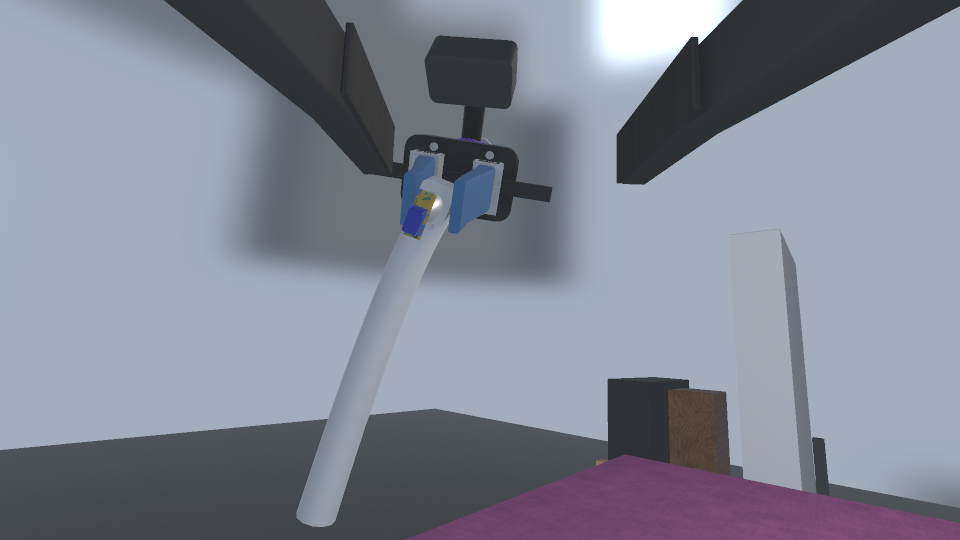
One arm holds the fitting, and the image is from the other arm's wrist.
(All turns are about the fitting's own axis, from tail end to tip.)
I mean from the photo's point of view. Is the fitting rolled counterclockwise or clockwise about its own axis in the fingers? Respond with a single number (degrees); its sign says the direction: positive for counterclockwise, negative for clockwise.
-14
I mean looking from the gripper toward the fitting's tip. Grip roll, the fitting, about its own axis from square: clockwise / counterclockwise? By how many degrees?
Counterclockwise, 14°
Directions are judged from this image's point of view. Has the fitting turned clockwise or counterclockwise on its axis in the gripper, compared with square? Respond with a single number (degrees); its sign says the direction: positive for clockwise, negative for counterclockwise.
14
